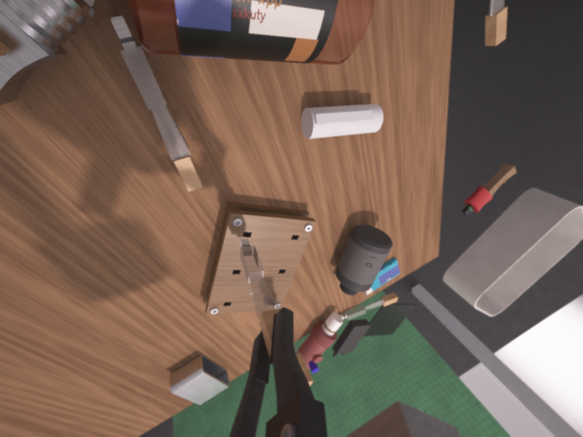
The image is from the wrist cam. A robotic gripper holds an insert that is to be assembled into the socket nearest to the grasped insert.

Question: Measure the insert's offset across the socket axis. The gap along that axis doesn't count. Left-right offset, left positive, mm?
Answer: 3.7 mm

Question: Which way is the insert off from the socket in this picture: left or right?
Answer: left

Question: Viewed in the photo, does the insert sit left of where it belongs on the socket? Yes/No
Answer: Yes

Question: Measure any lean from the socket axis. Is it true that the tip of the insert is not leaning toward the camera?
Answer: Yes

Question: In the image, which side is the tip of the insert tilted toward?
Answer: Right

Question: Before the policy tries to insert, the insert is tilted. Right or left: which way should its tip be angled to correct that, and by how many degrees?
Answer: Left, 2 degrees
